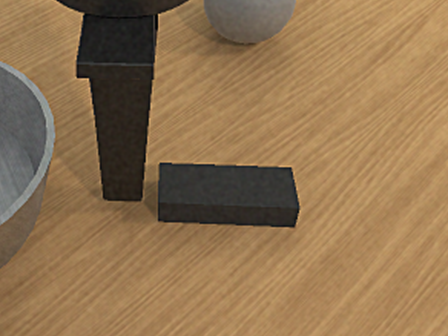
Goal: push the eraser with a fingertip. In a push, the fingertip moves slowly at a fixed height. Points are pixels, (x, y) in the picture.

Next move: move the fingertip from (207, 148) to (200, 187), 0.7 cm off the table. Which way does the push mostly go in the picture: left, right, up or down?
down

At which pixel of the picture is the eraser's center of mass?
(225, 194)

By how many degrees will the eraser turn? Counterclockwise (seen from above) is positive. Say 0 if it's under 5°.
13
